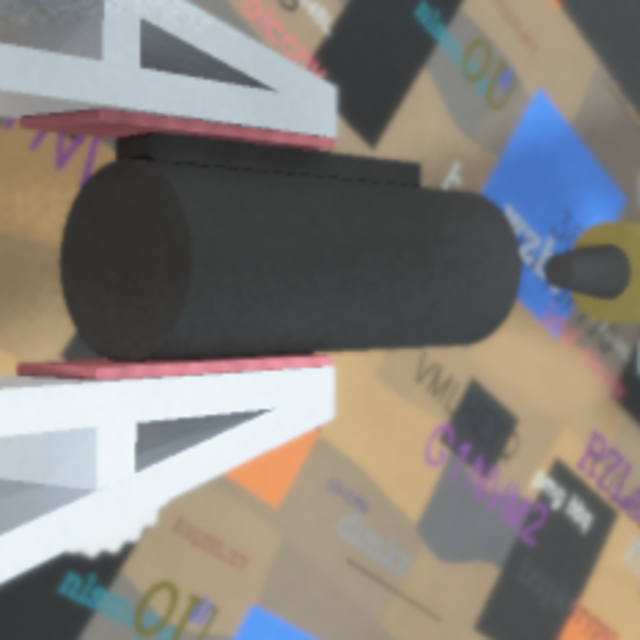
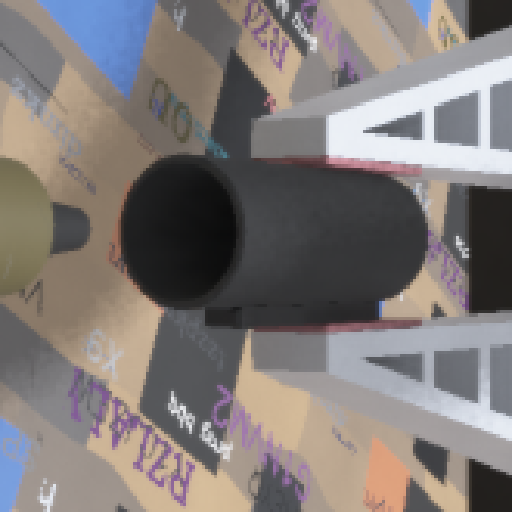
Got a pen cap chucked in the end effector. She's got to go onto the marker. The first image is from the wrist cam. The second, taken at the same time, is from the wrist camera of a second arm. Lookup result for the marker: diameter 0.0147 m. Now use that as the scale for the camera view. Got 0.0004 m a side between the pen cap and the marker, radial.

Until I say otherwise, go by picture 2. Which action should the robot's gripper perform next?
It's lined up and straight, so guide it straight on.
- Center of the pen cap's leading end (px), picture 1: (462, 268)
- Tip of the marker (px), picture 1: (558, 270)
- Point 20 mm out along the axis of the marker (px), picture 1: (449, 268)
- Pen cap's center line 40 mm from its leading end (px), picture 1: (160, 261)
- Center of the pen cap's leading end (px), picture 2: (179, 232)
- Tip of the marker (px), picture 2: (73, 228)
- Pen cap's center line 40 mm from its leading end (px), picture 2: (357, 237)
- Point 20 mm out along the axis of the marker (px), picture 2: (190, 232)
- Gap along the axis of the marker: 18 mm
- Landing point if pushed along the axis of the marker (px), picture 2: (73, 228)
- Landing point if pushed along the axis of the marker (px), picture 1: (558, 270)
